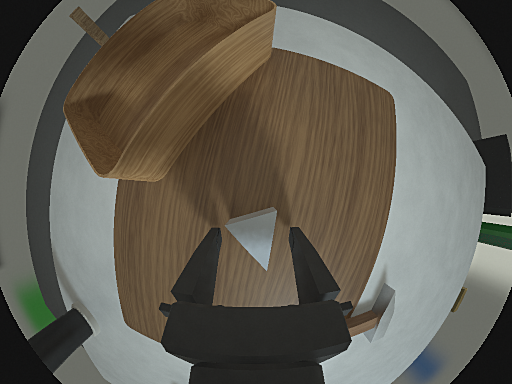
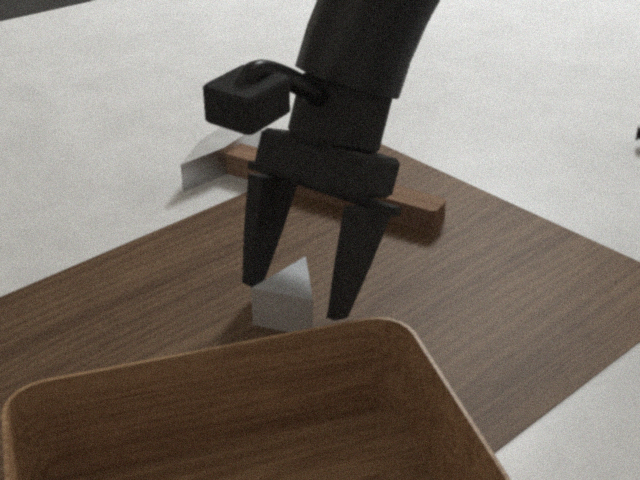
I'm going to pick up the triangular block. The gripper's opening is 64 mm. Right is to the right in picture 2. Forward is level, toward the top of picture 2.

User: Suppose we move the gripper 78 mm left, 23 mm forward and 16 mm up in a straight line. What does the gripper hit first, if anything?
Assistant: The triangular block
